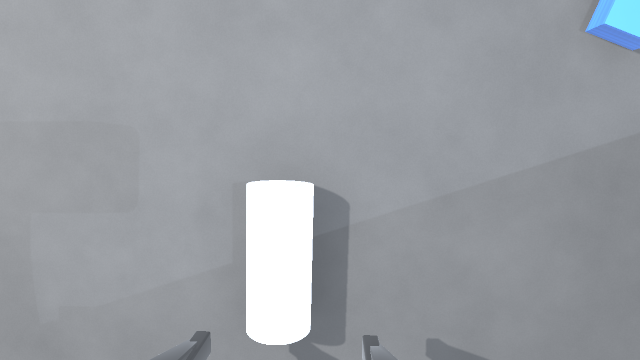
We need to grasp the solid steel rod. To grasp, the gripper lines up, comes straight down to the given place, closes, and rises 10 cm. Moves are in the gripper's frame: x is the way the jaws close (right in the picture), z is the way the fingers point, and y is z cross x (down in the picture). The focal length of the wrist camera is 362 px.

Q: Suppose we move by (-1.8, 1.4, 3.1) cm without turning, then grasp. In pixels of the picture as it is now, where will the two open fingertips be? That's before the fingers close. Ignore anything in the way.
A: (199, 334) and (323, 337)

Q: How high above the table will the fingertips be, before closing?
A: 1.5 cm

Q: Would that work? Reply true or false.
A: false

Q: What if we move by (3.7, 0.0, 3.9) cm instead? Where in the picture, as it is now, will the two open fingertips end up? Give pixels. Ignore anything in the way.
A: (300, 305) and (424, 308)
